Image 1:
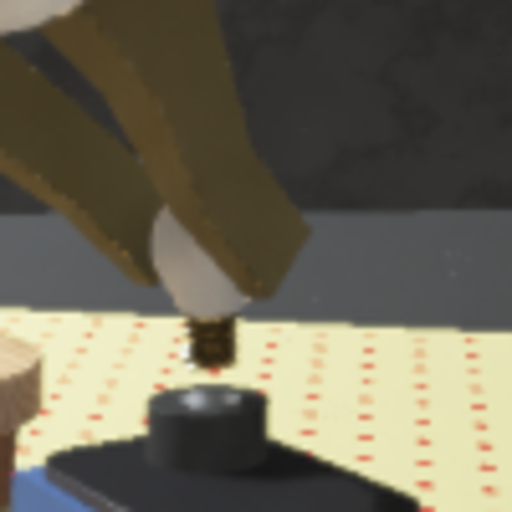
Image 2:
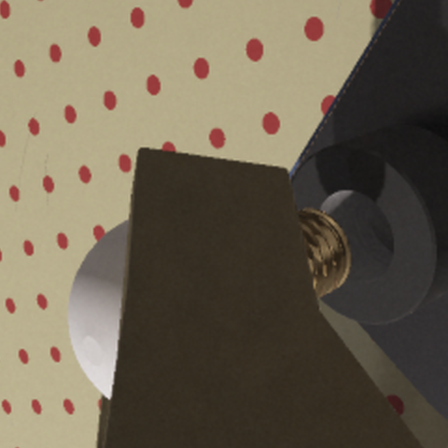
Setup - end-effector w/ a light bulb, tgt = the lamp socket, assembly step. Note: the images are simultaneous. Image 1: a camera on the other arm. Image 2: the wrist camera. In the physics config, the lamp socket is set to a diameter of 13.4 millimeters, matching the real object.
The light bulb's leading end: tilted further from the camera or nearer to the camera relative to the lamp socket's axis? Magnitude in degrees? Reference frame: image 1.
0 deg
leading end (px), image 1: (209, 365)
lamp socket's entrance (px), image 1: (206, 398)
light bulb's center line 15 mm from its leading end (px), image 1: (210, 296)
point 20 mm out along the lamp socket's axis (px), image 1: (208, 308)
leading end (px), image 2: (318, 249)
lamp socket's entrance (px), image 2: (354, 237)
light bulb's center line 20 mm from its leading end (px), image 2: (214, 296)
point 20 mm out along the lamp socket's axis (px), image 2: (256, 281)
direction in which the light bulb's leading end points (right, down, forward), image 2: [0.72, -0.32, 0.62]
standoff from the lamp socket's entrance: 7 mm
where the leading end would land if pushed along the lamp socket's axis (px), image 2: (352, 234)
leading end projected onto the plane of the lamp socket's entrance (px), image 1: (209, 398)
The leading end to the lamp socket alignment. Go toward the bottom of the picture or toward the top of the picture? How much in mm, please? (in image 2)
0 mm
